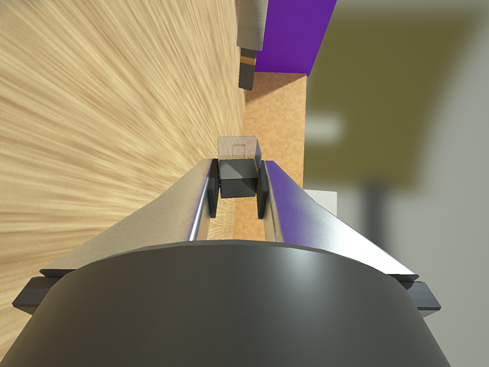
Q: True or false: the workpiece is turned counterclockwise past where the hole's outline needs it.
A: False

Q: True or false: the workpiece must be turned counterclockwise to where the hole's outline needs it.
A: True

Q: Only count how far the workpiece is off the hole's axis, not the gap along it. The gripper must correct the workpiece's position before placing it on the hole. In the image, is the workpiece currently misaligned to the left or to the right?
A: To the right

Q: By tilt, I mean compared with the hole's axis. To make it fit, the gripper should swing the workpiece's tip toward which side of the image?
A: Right

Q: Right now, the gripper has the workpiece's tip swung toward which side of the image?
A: Left

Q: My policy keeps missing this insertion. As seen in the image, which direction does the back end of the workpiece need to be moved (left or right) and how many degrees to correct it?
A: Left, 2 degrees

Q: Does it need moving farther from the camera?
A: No.

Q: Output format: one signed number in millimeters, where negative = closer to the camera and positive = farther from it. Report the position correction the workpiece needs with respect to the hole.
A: -1
